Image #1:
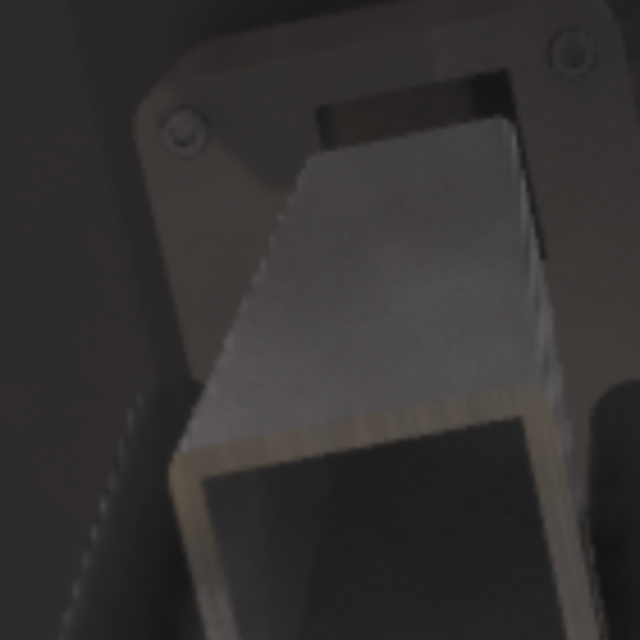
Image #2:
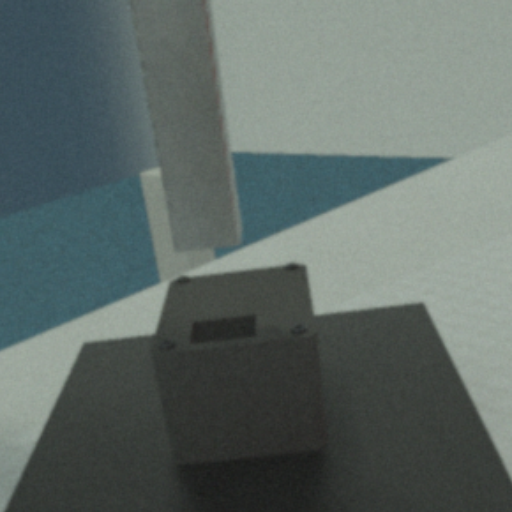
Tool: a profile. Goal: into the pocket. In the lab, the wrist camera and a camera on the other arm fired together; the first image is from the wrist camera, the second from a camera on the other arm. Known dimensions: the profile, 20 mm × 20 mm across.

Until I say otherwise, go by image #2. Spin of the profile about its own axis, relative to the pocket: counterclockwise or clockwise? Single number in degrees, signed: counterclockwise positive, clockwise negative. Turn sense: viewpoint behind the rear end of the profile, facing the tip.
0.0

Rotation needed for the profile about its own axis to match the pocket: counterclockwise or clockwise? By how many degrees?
0.0 degrees

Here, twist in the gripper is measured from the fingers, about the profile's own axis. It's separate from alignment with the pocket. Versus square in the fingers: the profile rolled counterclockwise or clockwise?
Counterclockwise

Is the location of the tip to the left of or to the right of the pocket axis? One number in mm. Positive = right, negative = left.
-0.1

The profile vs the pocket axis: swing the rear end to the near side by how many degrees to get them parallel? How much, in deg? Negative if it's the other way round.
-0.7

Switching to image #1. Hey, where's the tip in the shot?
(427, 238)

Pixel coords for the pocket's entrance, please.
(430, 183)

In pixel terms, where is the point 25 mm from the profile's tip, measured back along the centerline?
(422, 296)

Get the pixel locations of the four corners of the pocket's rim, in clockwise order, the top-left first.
(313, 107), (508, 67), (546, 259), (355, 297)

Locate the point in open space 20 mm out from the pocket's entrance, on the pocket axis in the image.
(427, 220)

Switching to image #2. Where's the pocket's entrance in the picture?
(223, 328)

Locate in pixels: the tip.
(208, 239)

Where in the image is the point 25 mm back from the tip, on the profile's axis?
(195, 153)

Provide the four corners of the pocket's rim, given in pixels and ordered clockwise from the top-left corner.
(193, 321), (255, 314), (255, 336), (188, 344)

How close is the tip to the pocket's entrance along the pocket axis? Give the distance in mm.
28.5 mm

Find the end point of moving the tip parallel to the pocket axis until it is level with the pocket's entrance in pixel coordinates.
(222, 329)

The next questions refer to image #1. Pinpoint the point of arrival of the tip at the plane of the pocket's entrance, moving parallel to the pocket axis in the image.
(432, 183)
